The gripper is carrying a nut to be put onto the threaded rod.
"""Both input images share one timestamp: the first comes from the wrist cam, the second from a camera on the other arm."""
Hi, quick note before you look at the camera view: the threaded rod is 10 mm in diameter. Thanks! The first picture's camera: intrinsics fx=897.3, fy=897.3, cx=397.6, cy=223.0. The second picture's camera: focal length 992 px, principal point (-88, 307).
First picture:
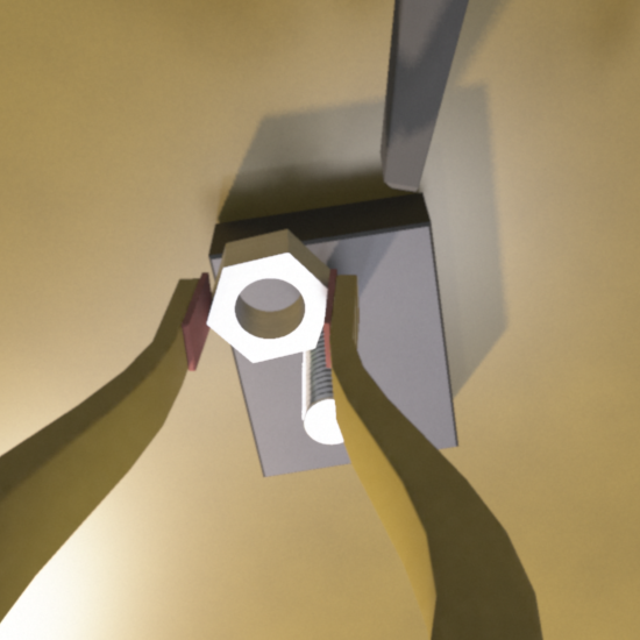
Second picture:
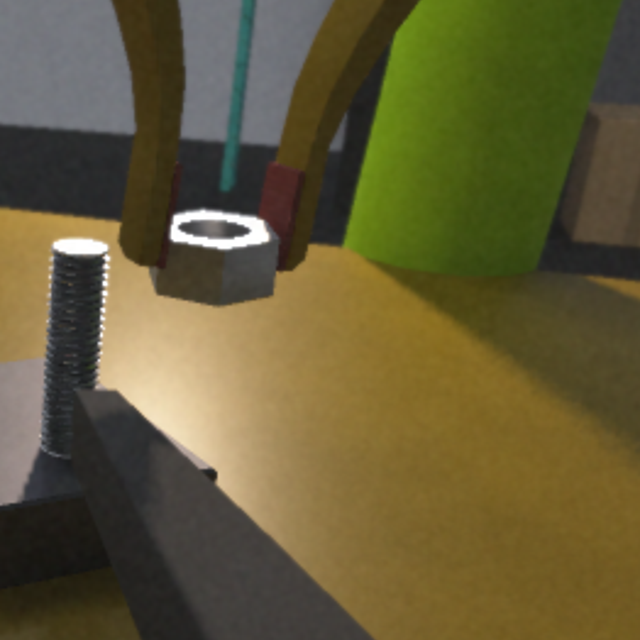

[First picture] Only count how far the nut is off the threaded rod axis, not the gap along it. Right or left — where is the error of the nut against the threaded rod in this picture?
Left

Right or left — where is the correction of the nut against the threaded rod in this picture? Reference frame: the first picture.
Right

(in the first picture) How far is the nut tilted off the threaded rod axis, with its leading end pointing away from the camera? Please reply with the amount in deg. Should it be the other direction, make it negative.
1

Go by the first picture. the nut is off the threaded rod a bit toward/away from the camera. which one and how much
toward, 27.7 mm

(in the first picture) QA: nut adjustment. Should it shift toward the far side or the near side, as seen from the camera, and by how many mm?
Far side, 27.7 mm
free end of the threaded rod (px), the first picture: (332, 422)
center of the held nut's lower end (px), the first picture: (270, 281)
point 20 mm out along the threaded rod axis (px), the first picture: (334, 506)
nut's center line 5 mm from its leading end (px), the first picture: (270, 297)
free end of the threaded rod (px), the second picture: (80, 246)
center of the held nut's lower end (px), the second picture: (208, 285)
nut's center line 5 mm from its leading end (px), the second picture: (211, 252)
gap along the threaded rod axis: 1.4 mm
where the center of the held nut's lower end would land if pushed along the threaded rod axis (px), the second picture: (207, 294)
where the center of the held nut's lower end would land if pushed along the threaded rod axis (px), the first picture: (270, 277)

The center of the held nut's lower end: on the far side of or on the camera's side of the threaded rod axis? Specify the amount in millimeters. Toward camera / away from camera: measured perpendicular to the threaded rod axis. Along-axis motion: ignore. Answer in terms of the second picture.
21.6 mm to the camera's side

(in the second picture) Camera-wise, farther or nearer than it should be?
Nearer
